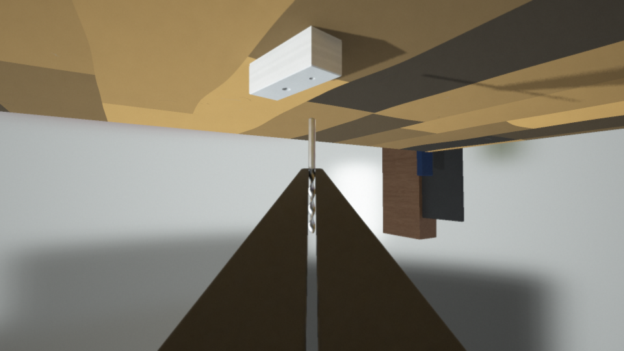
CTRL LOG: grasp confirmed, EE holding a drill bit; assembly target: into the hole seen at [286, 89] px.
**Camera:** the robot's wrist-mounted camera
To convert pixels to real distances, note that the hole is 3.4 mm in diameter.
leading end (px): (311, 118)
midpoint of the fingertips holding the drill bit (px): (312, 171)
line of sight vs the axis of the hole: 72 degrees
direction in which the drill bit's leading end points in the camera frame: [0.00, -1.00, 0.05]
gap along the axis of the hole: 13 mm
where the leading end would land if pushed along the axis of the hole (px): (311, 88)
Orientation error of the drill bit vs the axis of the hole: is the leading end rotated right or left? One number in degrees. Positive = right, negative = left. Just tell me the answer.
0
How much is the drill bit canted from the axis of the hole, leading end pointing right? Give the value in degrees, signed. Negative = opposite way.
0
